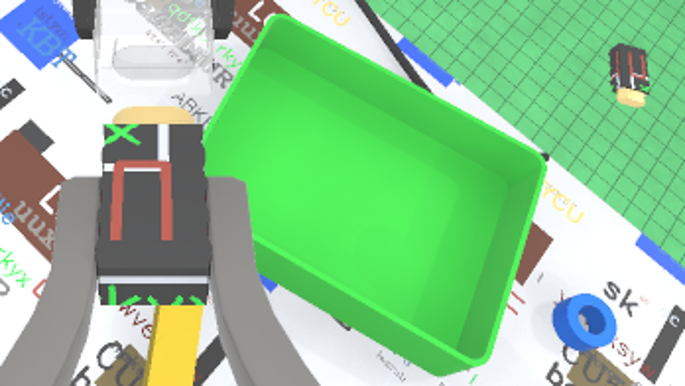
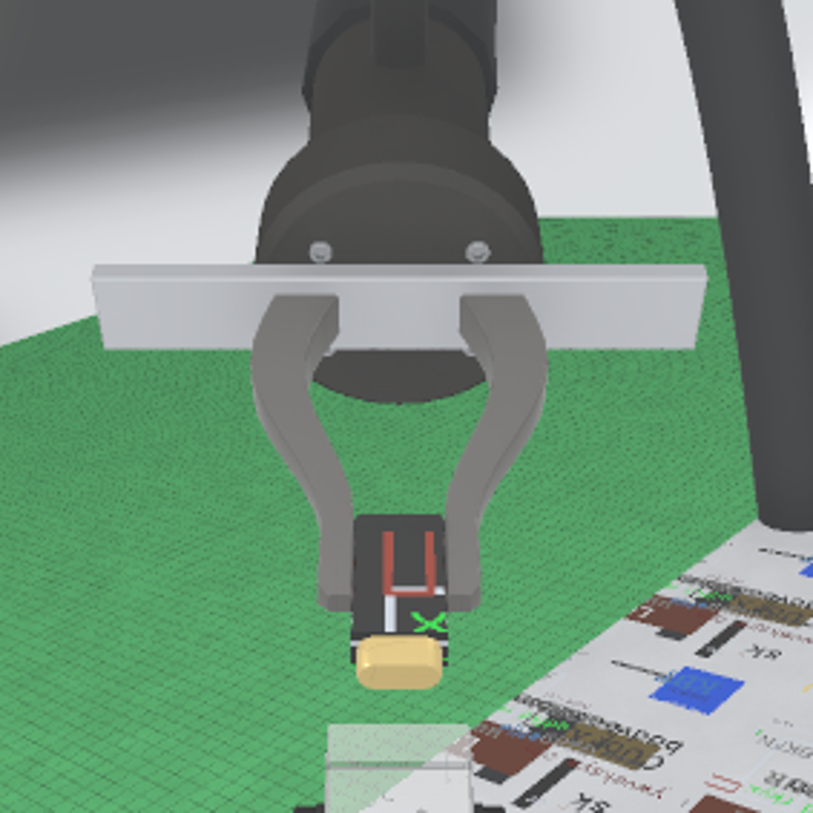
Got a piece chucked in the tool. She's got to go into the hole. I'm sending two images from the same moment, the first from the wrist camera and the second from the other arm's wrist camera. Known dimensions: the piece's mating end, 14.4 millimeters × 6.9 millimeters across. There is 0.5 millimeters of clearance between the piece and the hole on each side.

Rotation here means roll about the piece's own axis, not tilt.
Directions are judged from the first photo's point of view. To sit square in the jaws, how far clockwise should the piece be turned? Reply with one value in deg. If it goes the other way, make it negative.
0
